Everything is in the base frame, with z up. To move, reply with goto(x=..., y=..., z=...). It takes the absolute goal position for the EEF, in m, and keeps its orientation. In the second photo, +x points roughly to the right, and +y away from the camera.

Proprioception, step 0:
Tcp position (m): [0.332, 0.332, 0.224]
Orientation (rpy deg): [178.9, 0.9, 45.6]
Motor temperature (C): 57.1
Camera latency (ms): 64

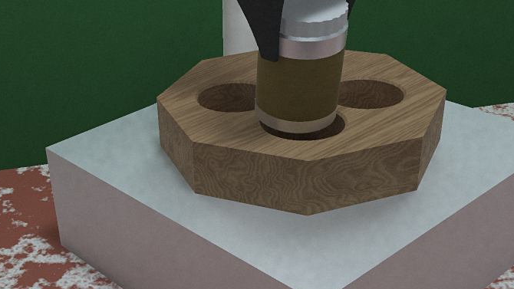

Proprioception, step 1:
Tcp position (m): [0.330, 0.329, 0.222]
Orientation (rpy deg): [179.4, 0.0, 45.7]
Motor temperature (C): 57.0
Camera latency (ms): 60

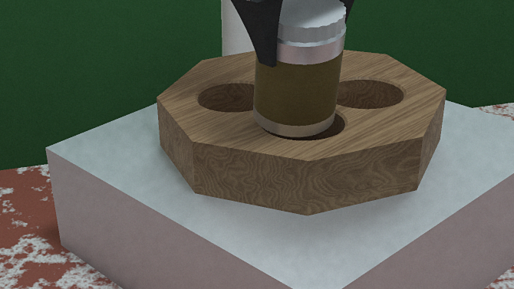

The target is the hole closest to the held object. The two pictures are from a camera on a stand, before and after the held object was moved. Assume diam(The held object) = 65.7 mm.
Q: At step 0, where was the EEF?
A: [0.332, 0.332, 0.224]
